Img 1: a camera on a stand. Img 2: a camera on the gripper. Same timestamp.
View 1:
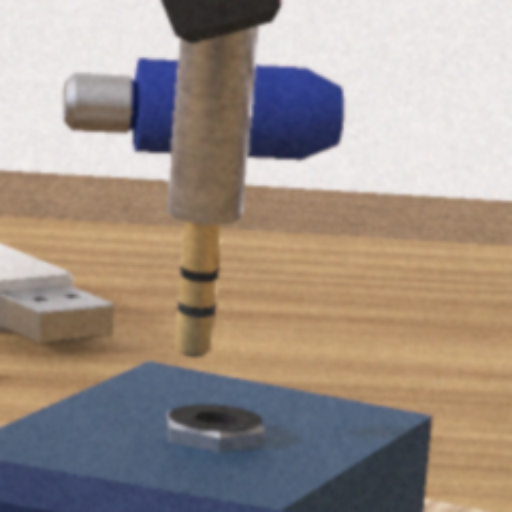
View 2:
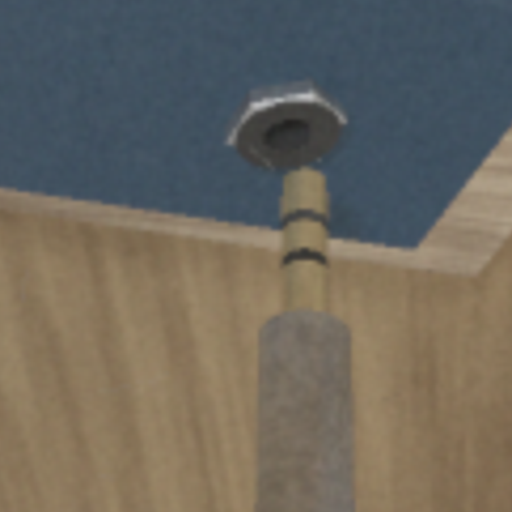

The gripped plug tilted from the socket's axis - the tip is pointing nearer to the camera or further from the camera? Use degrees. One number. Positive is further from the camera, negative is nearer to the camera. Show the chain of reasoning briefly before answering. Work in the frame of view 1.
If it were straight, the gripped plug would be seen about 75° from end-on
It's seen about 66° from end-on
Its back end leans 75 - 66 = 9° nearer to the camera, so its tip points further from the camera
So: 9
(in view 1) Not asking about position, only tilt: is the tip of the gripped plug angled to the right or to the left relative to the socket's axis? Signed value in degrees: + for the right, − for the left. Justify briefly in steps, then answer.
Tip at (193, 351)
30 mm back along its center line: (218, 42)
If it were straight, that would be at (215, 30)
The difference has a component of 4.2 px to the right
At about 11.23 px/mm, that's 4.2 / 11.23 = 0.4 mm
Its back end leans asin(0.4 / 30) = 1° that way, so its tip points to the left
So: -1
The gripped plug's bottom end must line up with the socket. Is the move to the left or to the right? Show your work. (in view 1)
Tip at (193, 351), socket at (215, 418)
Gap along the axis ≈ 6.2 mm
Pushed straight in, it lands at (188, 415)
Its miss has a component of 27.2 px to the left
Scale that way ≈ 10.71 px/mm
Offset = 27.2 / 10.71 = 2.5 mm
So: Right
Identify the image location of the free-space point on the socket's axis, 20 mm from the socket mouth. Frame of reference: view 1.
(230, 208)
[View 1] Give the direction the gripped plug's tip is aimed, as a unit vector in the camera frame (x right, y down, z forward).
[-0.10, 0.91, 0.40]
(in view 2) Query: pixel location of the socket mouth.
(288, 134)
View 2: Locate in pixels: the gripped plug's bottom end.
(304, 177)
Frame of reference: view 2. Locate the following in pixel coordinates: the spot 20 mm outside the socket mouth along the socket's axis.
(329, 350)
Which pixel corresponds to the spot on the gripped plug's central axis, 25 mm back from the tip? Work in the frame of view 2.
(304, 477)
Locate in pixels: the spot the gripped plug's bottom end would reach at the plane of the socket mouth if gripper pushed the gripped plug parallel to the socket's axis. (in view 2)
(292, 114)
